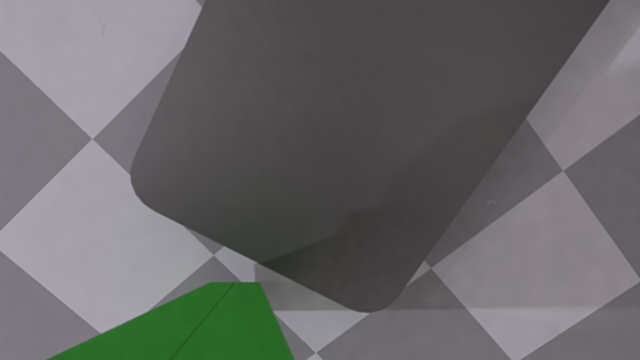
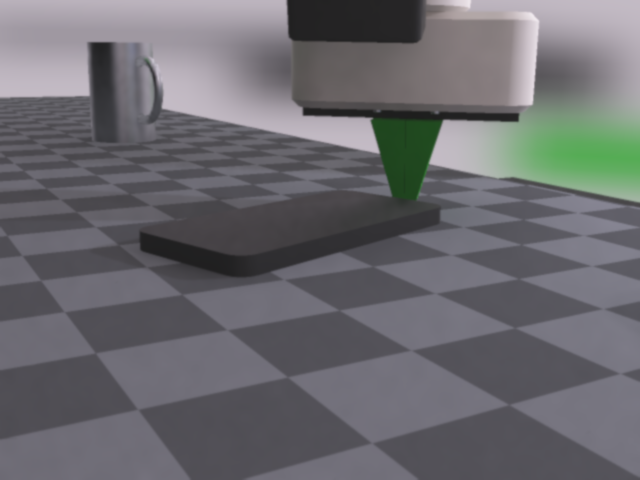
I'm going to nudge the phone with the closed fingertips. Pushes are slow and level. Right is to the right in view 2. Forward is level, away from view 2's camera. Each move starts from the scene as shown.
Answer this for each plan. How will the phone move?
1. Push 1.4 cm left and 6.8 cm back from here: It slides, and turns clockwise by about 20° (seen from above).
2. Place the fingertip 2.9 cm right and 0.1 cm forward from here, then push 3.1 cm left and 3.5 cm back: It slides along with almost no turn.
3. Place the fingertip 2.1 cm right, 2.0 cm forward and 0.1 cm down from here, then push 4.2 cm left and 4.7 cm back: It slides along with almost no turn.
